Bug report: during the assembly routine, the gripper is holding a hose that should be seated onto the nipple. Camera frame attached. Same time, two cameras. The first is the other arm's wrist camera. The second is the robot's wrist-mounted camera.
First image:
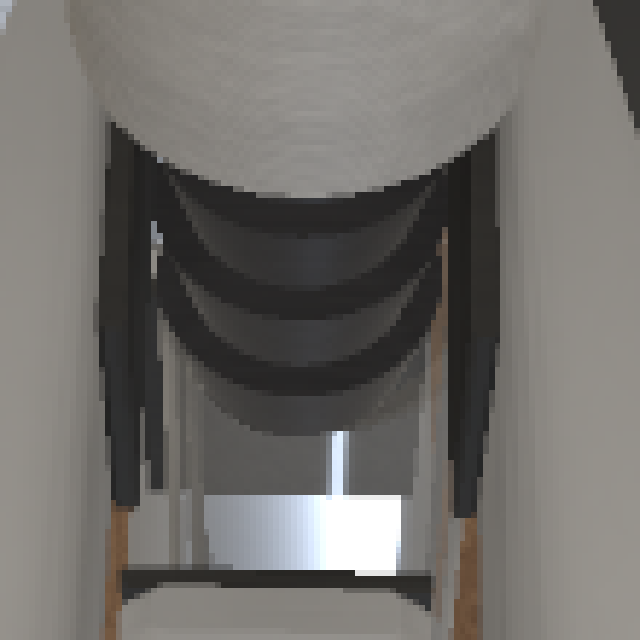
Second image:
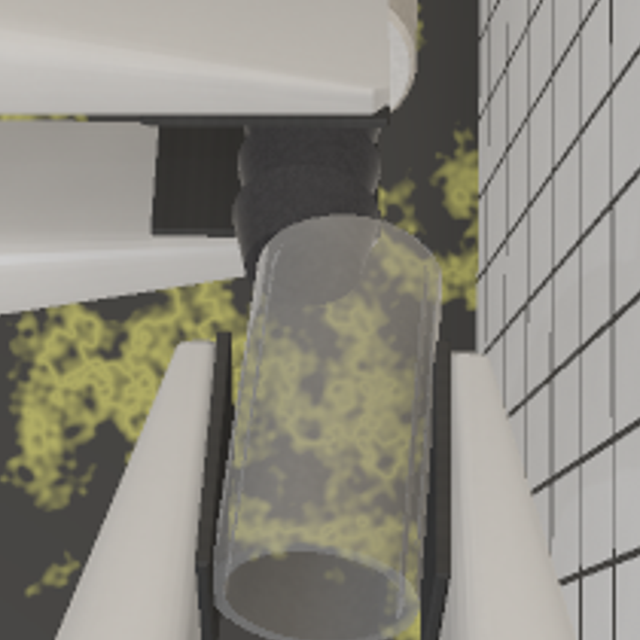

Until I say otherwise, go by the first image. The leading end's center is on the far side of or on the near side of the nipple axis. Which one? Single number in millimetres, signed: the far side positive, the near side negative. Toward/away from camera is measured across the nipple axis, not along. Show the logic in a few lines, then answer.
The first image: leading end at [321, 292], nipple at [298, 344]
The second image: leading end at [349, 277], nipple at [302, 268]
Let g be the gap along the axis, d the offset away from the first image's camera, and s the offset to the right in the first image
s ≈ 1.1 mm
In the first image it looks -2.5 mm out along the axis: 0.53 g - 0.85 d + 0.01 s = -2.5
In the second image it looks 0.5 mm out along the axis: 0.75 g - 0.02 d - 0.66 s = 0.5
Solving: g = 1.7 mm, d = 4.0 mm
So: 4.0
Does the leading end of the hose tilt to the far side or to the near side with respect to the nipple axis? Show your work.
Leading end at [321, 292]
20 mm back along its center line: [315, 512]
If it were straight, that would be at [315, 495]
The difference has a component of 17.4 px to the near side
At about 16.26 px/mm, that's 17.4 / 16.26 = 1.1 mm
Its back end leans asin(1.1 / 20) = 3° that way, so its leading end points to the far side
So: far side
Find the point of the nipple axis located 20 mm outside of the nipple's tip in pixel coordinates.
[293, 546]
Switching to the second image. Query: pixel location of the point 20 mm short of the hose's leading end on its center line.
[327, 468]
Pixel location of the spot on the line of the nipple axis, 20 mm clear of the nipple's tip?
[290, 457]
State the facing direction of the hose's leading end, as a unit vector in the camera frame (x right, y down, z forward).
[0.11, -0.84, 0.53]
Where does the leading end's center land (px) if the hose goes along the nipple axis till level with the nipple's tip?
[350, 262]
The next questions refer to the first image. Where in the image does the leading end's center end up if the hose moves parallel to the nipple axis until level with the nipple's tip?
[322, 272]
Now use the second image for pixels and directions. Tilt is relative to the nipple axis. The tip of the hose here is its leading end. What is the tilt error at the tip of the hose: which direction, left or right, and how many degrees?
Right, 3°
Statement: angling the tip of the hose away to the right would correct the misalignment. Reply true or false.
false
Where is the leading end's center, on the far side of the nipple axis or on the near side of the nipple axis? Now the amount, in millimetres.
1.1 mm to the near side
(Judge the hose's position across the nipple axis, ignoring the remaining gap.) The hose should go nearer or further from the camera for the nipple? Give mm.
Further, 1.1 mm.
